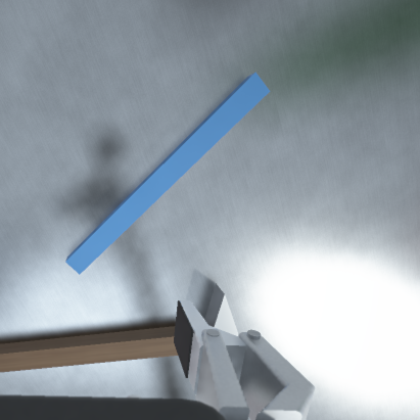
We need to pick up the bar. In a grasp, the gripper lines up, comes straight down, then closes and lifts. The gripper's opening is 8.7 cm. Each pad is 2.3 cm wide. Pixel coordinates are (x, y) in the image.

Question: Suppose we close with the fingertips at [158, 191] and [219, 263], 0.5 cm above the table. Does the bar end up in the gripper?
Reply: No
